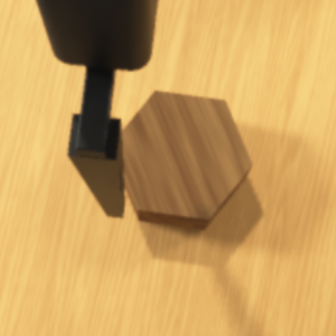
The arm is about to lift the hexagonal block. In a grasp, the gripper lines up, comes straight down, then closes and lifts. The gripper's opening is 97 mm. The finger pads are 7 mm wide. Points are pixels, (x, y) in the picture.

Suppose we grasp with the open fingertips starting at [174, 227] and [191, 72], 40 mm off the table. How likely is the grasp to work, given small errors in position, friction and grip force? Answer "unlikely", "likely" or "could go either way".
unlikely
